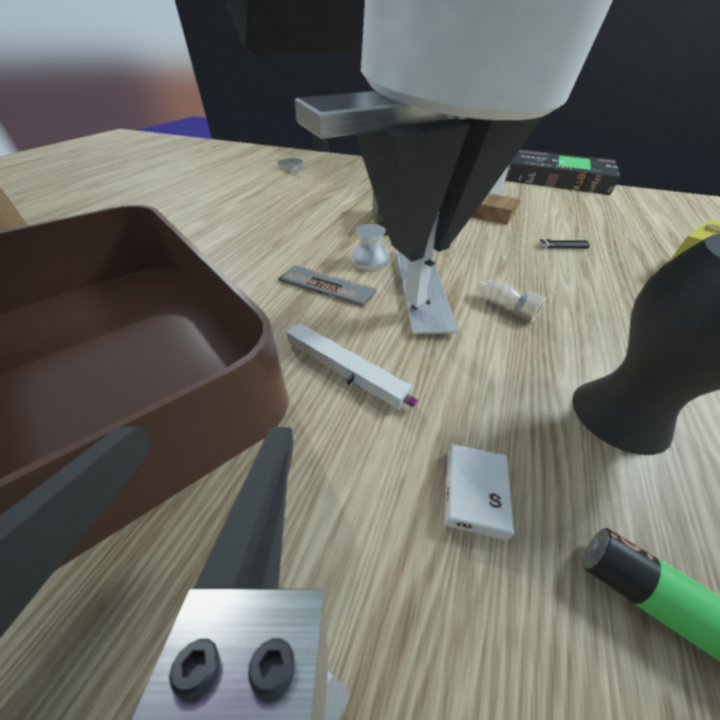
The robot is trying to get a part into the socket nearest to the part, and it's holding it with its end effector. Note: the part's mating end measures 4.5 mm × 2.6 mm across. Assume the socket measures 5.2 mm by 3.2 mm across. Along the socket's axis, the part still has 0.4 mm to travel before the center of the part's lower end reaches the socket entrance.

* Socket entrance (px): (427, 301)
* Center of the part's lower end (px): (414, 307)
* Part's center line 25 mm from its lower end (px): (418, 267)
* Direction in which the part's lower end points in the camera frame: [0.03, 0.70, 0.71]
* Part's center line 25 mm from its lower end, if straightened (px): (420, 267)
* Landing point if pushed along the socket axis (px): (414, 308)
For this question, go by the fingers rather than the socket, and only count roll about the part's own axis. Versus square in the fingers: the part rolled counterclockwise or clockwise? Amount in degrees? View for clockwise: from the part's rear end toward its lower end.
Unclear from this view: probably between 10.0° clockwise and 42.0° counterclockwise. A closer look or another angle would help.
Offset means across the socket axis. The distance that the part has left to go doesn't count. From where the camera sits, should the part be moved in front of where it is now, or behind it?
behind
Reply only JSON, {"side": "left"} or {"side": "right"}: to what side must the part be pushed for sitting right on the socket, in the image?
{"side": "right"}
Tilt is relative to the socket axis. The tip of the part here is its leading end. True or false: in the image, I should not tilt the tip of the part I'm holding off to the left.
False
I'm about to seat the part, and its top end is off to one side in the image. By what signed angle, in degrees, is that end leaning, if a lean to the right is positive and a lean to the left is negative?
-1.9°
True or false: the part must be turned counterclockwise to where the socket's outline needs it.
False
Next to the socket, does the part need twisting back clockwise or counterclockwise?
clockwise
